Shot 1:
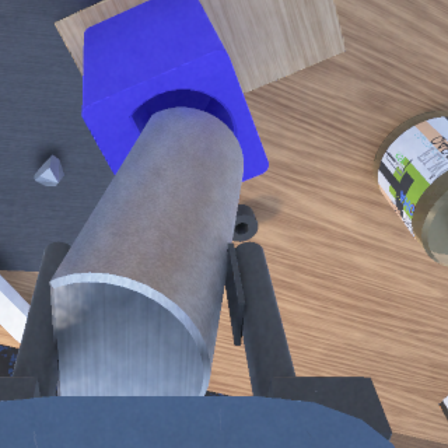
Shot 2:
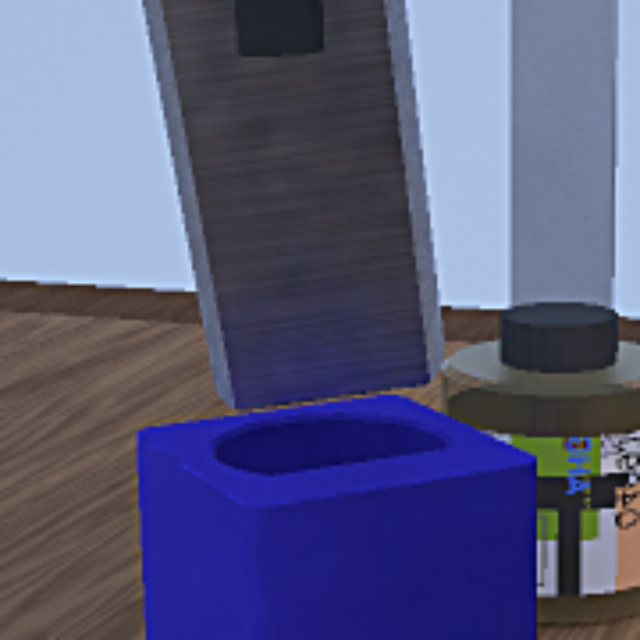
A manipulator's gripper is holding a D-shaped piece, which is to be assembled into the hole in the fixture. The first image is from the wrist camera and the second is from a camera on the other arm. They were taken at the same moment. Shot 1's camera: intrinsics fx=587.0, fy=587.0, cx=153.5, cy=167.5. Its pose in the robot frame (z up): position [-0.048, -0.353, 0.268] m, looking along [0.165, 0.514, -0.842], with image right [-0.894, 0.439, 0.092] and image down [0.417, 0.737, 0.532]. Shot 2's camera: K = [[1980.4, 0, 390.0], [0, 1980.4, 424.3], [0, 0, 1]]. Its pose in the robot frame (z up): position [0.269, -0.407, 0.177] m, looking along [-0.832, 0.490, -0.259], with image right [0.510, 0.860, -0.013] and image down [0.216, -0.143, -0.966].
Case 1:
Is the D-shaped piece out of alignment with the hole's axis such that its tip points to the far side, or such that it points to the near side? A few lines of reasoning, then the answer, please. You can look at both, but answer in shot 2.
If it were straight, the D-shaped piece would be seen about 77° from end-on
It's seen about 59° from end-on
Its tail end leans 77 - 59 = 18° to the near side, so its tip points to the far side
Answer: far side
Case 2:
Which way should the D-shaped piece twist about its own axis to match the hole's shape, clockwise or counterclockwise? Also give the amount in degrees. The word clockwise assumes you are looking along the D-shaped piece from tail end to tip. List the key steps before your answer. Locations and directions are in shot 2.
Across its tip, its midline runs from (221, 382) to (437, 352)
Matched to the hole, that would run from (231, 404) to (424, 332)
So it's rolled about 24° clockwise
Answer: counterclockwise, 24 degrees
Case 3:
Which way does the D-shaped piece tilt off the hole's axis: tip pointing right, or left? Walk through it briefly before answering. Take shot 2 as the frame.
Tip at (329, 367)
50 mm back along its center line: (289, 101)
If it were straight, that would be at (323, 76)
The difference has a component of 33.7 px left
At about 6.12 px/mm, that's 33.7 / 6.12 = 5.5 mm
Its tail end leans asin(5.5 / 50) = 6° that way, so its tip points right
Answer: right
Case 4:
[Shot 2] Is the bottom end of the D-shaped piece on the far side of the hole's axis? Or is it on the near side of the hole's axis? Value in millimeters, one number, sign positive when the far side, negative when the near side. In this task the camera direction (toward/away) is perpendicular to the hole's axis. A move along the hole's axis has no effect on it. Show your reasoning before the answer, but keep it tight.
Shot 2: tip at (329, 367), hole at (331, 444)
Shot 1: tip at (184, 161), hole at (179, 142)
Let g be the gap along the axis, d the offset away from shot 2's camera, and s the offset to the right in shot 2
s ≈ 0.1 mm
In shot 2 it looks 13.3 mm out along the axis: 0.96 g + 0.27 d = 13.3
In shot 1 it looks 0.0 mm across the axis (right is positive): 0.96 d - 0.28 s = 0.0
Solving: g = 13.8 mm, d = 0.0 mm
Answer: 0.0
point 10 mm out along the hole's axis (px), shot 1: (183, 156)
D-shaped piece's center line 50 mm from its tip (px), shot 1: (155, 237)
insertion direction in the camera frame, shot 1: [-0.09, -0.53, 0.84]
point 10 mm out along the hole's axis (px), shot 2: (330, 388)
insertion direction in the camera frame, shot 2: [0.01, 0.97, 0.26]
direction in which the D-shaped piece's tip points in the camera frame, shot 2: [0.11, 0.84, 0.54]
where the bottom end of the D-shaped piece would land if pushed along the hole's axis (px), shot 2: (331, 444)
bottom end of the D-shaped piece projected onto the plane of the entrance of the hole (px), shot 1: (179, 142)
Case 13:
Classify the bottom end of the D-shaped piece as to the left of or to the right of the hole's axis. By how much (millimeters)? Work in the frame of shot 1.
0.0 mm
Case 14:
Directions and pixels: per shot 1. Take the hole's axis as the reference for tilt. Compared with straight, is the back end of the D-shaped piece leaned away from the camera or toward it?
Toward the camera
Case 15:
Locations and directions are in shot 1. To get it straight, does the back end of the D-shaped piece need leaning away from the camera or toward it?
Away from the camera
